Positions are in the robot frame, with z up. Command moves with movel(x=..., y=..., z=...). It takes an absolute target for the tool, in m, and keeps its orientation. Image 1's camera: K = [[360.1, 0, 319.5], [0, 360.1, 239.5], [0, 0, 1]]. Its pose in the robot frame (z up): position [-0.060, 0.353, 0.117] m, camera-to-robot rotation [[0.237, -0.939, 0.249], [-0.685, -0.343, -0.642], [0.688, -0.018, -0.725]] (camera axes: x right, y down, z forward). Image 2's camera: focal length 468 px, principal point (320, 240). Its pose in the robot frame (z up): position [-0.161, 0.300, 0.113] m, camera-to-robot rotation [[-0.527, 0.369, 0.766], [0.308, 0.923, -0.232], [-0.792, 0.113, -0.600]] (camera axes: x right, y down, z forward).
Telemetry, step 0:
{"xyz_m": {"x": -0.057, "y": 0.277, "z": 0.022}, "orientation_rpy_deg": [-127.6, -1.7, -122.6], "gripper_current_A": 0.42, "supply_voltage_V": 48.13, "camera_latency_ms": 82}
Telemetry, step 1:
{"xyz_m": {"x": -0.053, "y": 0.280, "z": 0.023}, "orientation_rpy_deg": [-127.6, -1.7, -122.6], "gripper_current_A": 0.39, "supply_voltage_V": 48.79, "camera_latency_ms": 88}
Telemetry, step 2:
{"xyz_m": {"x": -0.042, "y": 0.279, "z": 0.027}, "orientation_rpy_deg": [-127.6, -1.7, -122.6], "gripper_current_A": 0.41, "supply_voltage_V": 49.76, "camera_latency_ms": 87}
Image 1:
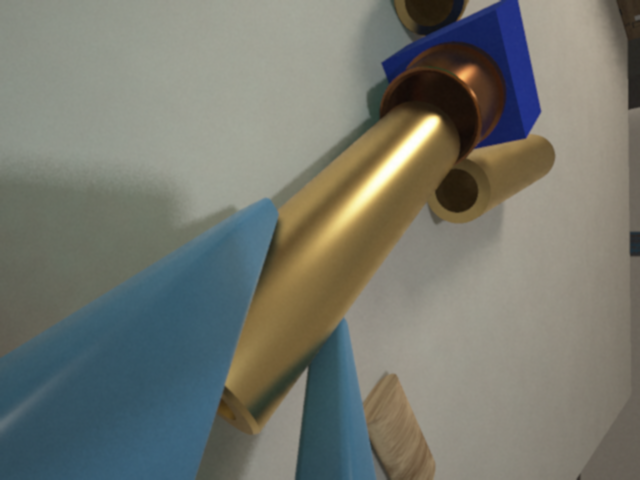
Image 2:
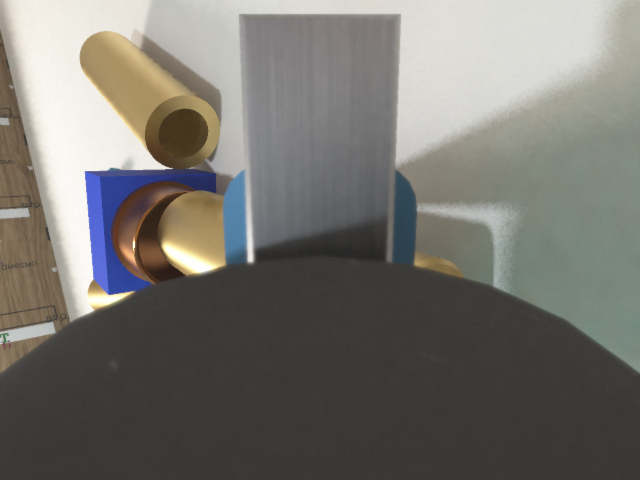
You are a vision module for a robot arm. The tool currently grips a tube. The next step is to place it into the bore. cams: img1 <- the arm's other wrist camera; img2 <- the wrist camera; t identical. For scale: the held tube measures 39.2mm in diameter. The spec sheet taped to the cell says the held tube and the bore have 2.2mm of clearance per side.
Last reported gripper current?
0.41 A
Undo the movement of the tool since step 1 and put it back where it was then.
movel(x=-0.053, y=0.280, z=0.023)
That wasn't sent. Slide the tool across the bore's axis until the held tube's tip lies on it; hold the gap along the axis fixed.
movel(x=-0.039, y=0.284, z=0.031)
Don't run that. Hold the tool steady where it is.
movel(x=-0.042, y=0.279, z=0.027)
